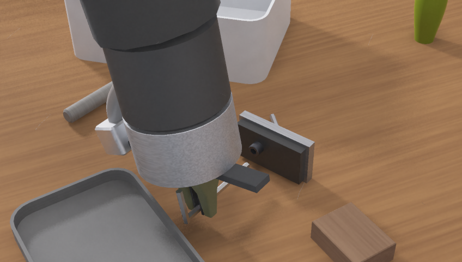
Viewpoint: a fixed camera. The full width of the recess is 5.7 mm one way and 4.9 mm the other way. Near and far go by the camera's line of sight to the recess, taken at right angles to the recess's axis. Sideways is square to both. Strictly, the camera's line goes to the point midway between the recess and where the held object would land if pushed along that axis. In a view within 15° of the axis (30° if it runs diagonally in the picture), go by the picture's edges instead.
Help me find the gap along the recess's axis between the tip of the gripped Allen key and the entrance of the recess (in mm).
9.5 mm
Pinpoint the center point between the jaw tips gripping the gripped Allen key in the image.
[202, 211]
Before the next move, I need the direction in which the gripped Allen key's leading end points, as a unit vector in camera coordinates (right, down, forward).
[0.62, -0.50, 0.61]
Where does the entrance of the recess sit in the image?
[253, 151]
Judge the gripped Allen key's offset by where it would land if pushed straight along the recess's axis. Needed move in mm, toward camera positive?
3.6 mm
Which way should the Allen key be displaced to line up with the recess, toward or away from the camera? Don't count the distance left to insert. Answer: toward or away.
toward
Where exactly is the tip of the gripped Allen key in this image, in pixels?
[247, 164]
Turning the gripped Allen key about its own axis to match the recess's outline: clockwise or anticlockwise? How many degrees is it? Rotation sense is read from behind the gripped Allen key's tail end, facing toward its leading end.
Unclear from this view: probably between 43° clockwise and 17° anticlockwise. A closer look or another angle would help.
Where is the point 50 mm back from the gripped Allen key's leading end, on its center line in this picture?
[205, 202]
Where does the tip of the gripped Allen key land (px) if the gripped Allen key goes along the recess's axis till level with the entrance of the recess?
[255, 157]
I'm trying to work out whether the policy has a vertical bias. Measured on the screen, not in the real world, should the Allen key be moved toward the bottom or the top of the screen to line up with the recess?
Top
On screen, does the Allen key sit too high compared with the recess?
No
